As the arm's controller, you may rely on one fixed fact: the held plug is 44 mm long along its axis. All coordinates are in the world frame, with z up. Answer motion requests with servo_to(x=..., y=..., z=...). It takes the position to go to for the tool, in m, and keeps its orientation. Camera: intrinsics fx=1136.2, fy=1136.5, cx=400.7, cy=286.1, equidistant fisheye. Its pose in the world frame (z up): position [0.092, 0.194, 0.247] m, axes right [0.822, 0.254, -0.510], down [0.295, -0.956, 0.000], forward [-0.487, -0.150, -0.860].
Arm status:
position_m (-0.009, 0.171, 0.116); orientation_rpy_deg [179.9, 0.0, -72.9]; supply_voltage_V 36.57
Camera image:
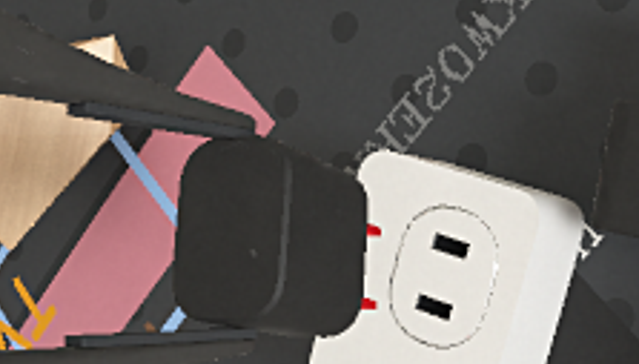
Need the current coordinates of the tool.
(-0.009, 0.171, 0.116)
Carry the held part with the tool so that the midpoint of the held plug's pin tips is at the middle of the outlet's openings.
servo_to(x=-0.011, y=0.169, z=0.084)
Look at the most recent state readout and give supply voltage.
36.57 V
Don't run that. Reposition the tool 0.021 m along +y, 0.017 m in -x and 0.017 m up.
servo_to(x=-0.026, y=0.192, z=0.133)
